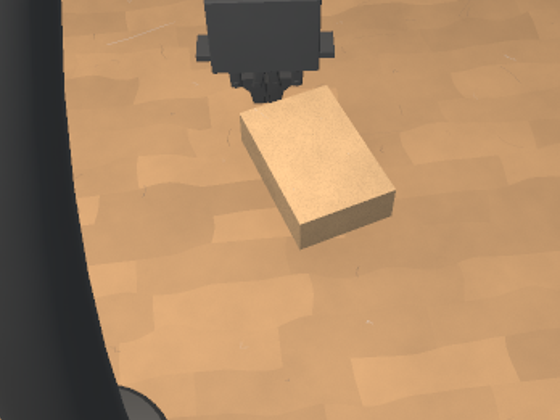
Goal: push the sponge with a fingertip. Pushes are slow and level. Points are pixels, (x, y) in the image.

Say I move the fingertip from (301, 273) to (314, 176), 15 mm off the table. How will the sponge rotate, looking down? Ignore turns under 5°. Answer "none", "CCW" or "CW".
none
